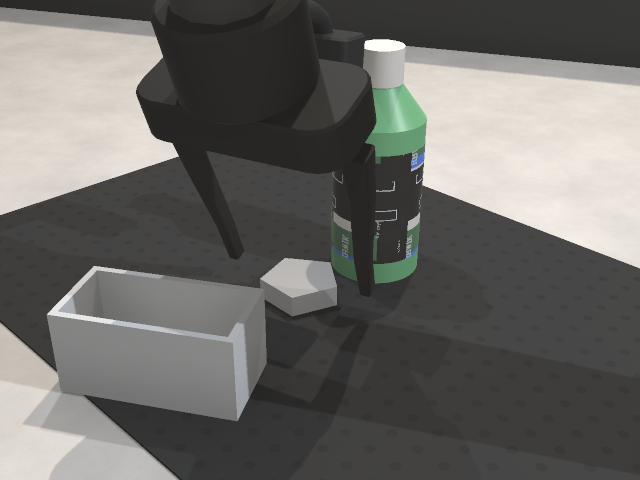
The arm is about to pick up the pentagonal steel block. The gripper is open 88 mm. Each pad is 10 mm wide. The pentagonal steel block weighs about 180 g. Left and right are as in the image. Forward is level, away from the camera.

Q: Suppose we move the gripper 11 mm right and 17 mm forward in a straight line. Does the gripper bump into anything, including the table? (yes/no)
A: yes
